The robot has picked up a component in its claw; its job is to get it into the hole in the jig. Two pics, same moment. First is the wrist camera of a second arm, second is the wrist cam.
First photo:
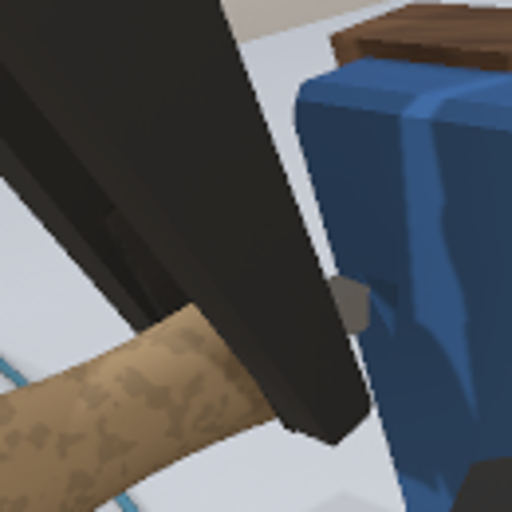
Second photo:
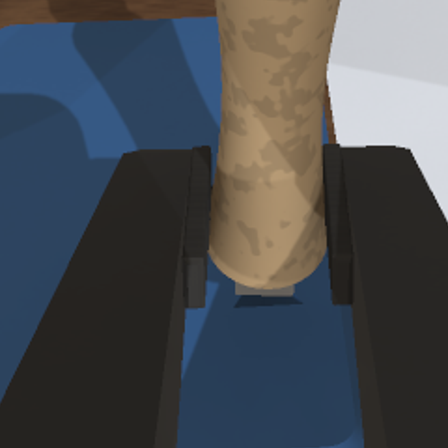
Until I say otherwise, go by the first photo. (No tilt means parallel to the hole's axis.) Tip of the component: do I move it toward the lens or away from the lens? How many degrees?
Away from the lens, 2.9°

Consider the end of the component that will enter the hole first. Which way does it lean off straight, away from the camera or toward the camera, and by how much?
Toward the camera, 2.9°

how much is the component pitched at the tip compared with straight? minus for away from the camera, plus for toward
+2.9°

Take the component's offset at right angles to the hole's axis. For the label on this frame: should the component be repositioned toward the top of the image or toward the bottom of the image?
Bottom

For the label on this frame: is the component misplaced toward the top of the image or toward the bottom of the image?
Top

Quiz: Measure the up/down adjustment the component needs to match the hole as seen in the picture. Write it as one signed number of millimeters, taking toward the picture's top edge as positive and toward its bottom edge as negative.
-1.2 mm

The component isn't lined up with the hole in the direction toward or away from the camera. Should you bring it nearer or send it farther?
Farther

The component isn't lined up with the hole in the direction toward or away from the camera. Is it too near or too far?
Too near
